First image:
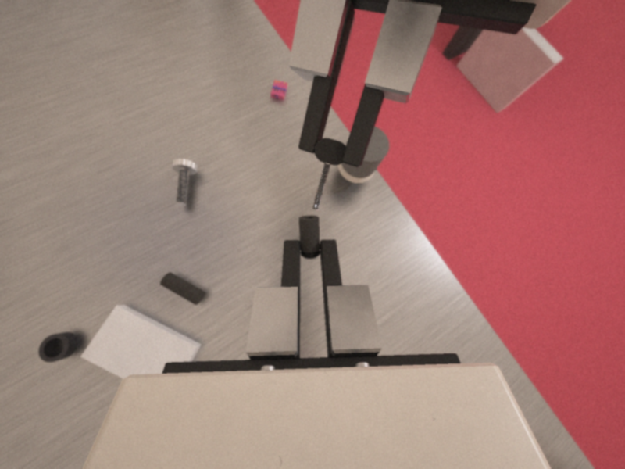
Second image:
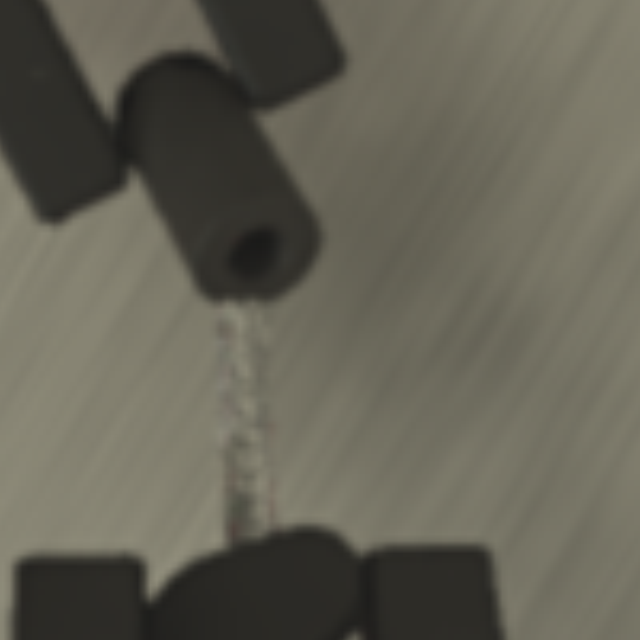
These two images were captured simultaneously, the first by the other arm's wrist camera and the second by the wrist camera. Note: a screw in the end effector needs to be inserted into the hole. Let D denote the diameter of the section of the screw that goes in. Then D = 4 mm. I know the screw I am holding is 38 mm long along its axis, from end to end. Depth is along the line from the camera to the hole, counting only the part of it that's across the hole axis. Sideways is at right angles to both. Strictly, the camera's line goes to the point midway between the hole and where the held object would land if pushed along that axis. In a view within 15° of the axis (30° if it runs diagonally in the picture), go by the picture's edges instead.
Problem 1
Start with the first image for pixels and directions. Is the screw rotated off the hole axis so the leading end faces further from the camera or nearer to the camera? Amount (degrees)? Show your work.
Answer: If it were straight, the screw would be seen about 79° from end-on
It's seen about 73° from end-on
Its back end leans 79 - 73 = 6° nearer to the camera, so its leading end points further from the camera
So: 6° further
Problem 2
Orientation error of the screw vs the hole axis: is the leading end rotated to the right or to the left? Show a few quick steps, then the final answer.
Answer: Leading end at (314, 209)
30 mm back along its center line: (329, 155)
If it were straight, that would be at (313, 153)
The difference has a component of 16.4 px to the right
At about 1.91 px/mm, that's 16.4 / 1.91 = 8.6 mm
Its back end leans asin(8.6 / 30) = 17° that way, so its leading end points to the left
So: Left
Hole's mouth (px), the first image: (308, 217)
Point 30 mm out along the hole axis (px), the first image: (306, 162)
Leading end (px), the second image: (240, 314)
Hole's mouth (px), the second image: (258, 256)
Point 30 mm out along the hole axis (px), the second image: (398, 505)
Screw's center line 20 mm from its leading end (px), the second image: (248, 490)
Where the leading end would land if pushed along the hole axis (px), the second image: (222, 282)
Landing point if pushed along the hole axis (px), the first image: (315, 216)
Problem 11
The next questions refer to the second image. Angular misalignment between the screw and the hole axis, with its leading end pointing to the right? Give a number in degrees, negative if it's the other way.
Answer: 16
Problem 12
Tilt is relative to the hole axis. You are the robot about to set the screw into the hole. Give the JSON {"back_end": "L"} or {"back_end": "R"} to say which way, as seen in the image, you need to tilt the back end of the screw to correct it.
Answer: {"back_end": "R"}
